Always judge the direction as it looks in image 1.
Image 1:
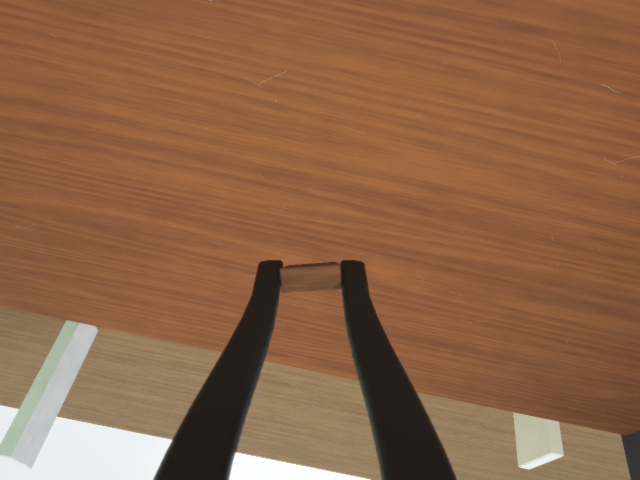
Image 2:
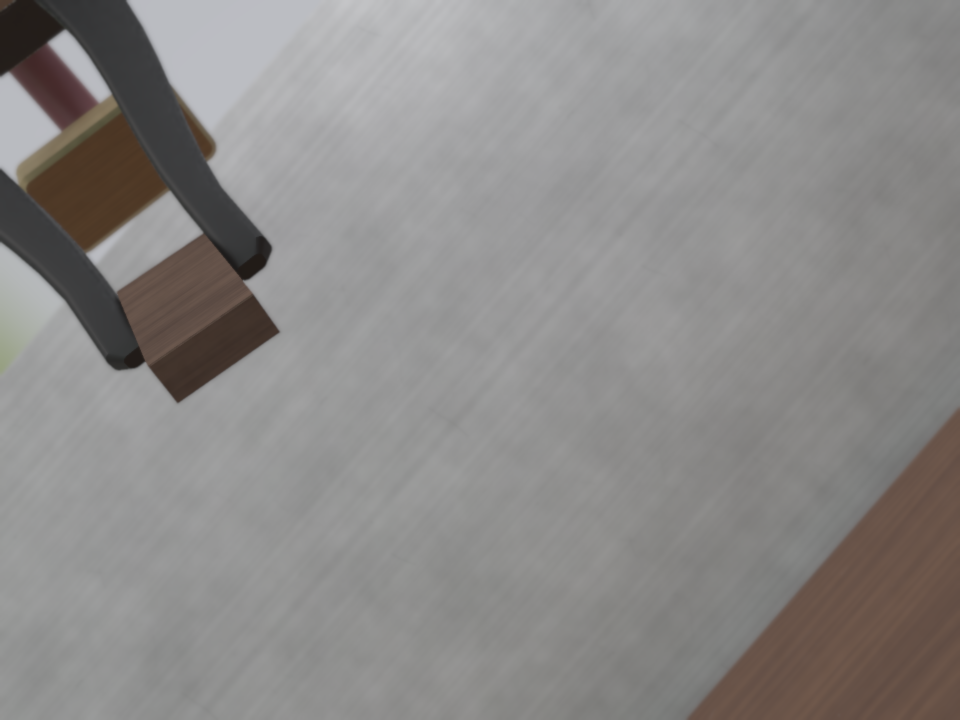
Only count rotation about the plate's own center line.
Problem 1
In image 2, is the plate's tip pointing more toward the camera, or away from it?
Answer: Toward

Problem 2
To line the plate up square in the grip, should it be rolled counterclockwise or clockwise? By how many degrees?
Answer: Clockwise, 4°

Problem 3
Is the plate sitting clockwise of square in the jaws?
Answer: No
